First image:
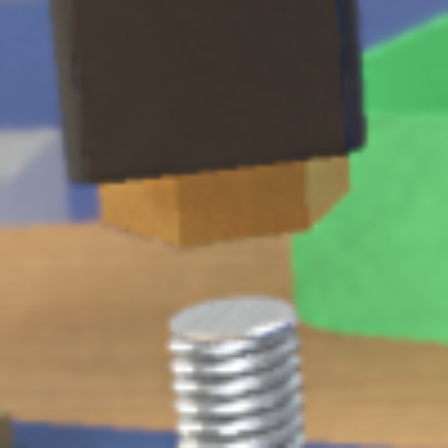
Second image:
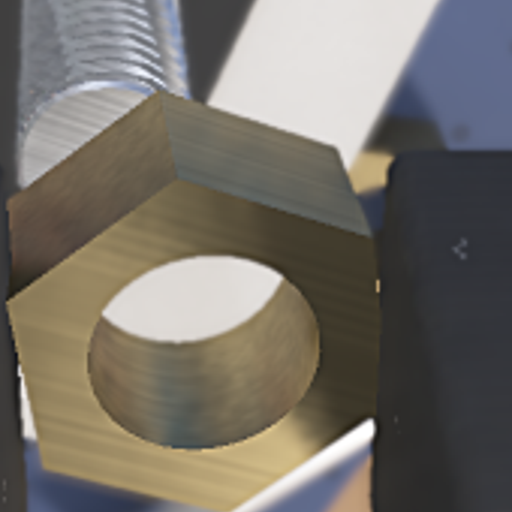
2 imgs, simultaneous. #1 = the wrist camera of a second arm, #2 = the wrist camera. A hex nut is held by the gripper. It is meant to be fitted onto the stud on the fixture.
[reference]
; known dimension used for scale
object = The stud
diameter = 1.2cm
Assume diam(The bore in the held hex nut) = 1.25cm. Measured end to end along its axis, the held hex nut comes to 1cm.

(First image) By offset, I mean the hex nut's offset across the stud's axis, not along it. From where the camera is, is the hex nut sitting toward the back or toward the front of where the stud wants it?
front
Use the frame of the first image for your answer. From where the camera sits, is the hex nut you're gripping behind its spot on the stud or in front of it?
In front
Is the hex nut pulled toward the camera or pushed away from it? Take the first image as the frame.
pulled
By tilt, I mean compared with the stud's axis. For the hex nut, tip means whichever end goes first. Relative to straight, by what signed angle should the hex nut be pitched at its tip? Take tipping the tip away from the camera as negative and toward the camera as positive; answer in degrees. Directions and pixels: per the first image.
+3°
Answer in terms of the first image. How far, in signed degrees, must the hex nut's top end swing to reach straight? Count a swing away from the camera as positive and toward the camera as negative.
+3°
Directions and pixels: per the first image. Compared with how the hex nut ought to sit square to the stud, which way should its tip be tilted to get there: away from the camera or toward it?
Toward it
